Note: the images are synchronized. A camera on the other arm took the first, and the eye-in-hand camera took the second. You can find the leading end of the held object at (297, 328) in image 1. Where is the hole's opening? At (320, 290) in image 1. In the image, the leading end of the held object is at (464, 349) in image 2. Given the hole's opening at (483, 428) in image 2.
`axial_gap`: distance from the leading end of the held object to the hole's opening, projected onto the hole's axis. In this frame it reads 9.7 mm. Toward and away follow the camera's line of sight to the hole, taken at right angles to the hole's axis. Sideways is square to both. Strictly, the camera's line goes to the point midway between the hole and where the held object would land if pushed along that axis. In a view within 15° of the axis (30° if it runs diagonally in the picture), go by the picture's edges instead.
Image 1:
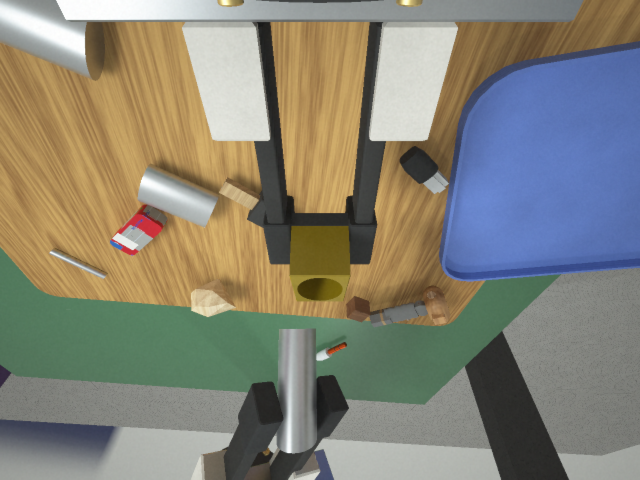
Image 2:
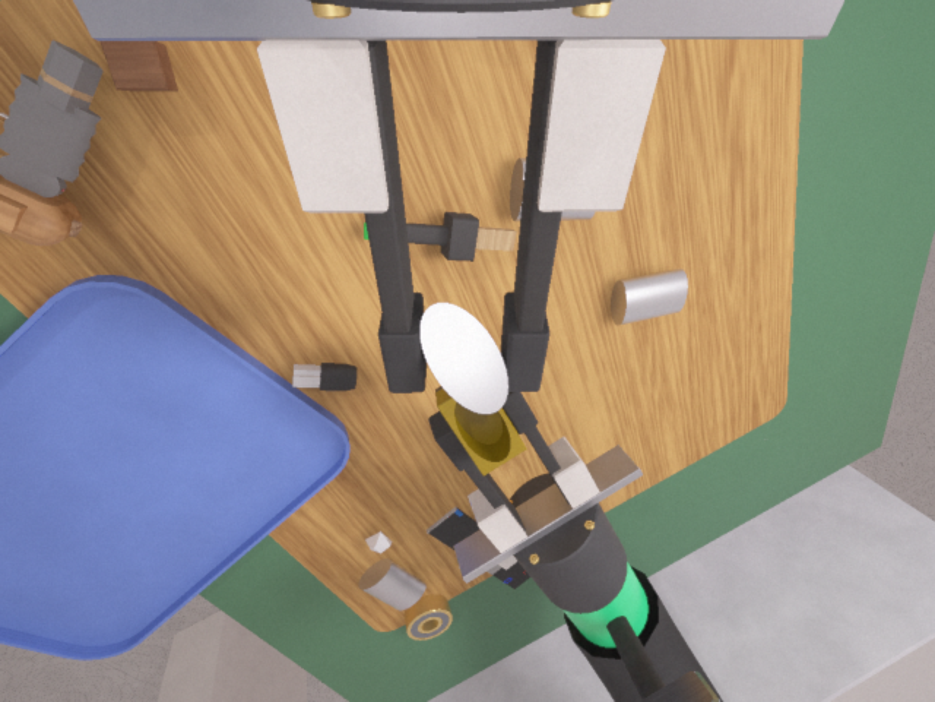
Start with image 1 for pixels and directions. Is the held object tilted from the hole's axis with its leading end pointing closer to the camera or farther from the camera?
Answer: Closer

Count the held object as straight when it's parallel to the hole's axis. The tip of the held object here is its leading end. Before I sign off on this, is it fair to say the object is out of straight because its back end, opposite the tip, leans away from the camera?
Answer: Yes

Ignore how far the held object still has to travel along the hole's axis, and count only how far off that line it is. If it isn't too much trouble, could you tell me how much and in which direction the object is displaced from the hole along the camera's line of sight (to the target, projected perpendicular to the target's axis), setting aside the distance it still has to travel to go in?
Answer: 35.2 mm away from the camera

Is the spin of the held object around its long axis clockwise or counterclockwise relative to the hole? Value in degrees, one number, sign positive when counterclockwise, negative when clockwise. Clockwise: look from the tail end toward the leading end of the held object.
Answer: 0

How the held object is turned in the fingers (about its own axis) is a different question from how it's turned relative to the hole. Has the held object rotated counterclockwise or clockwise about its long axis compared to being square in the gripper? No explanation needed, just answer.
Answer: Counterclockwise

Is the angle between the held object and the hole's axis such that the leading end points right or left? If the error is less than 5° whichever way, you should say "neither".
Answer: neither
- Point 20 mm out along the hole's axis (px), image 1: (320, 341)
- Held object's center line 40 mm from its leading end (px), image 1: (297, 418)
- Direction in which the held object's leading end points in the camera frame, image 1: [-0.01, -0.96, 0.28]
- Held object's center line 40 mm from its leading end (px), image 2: (464, 356)
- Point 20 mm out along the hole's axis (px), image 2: (490, 447)
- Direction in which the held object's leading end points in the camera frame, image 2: [-0.01, -0.06, 1.00]
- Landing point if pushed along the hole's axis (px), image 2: (462, 344)
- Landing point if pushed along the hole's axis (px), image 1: (298, 309)
